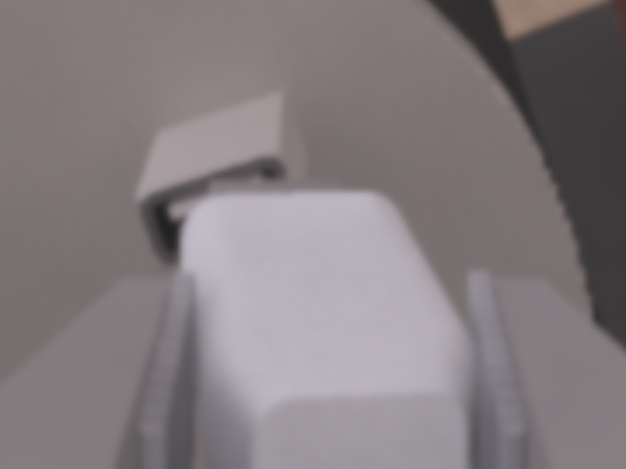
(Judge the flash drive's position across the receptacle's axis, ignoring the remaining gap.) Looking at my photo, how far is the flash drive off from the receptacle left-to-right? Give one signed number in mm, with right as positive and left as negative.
+5 mm

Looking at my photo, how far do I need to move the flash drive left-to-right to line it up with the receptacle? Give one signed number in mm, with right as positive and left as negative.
-5 mm

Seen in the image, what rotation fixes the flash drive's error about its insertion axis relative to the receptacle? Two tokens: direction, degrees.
anticlockwise 20.1

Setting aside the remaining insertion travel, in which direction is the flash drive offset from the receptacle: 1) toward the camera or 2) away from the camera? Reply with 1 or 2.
1

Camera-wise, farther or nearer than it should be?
Nearer

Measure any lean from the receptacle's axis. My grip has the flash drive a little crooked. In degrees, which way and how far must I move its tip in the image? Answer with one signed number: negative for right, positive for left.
-8.4°

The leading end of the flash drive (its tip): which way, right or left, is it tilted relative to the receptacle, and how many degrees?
Left, 8.4°

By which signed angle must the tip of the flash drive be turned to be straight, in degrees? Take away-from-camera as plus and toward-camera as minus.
-3.8°

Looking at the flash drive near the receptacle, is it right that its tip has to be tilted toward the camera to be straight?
Yes
